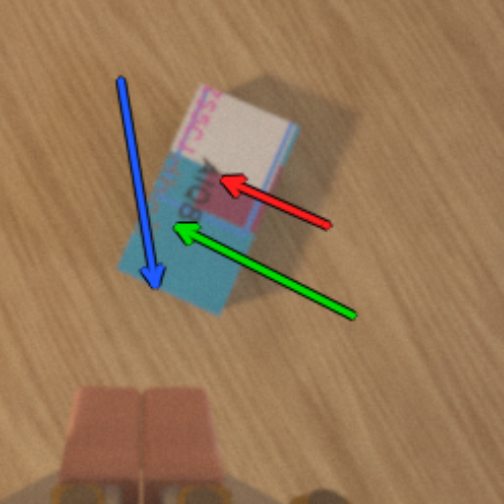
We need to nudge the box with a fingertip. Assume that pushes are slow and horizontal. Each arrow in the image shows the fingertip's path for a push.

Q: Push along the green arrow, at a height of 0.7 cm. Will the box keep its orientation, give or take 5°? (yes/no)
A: no
